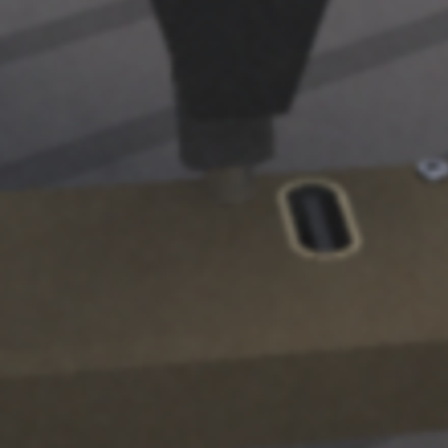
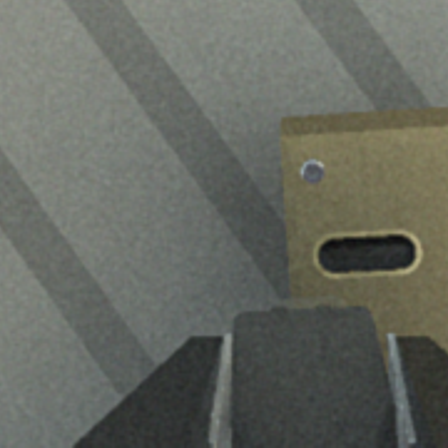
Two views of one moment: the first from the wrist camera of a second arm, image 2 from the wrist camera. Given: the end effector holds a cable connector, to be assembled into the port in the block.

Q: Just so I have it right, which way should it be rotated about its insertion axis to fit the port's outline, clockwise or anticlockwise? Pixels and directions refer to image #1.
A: Anticlockwise
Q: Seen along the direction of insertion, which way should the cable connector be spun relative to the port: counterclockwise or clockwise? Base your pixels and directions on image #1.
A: It should be spun counterclockwise.
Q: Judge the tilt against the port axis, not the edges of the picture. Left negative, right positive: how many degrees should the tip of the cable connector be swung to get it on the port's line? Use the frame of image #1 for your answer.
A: -5°
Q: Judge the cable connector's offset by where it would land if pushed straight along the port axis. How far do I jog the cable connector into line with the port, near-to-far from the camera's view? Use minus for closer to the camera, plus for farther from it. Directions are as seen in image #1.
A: -11 mm
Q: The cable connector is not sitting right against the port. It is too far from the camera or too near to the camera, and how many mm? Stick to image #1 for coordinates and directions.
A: Too far from the camera, by 11 mm.
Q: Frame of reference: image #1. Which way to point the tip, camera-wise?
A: Toward the camera.
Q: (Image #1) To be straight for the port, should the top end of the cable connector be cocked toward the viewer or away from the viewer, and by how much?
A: Away from the viewer, 4°
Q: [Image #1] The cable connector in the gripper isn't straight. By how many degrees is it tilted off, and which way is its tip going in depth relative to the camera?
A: 4°, tip away from the camera
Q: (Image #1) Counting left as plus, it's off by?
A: 10 mm
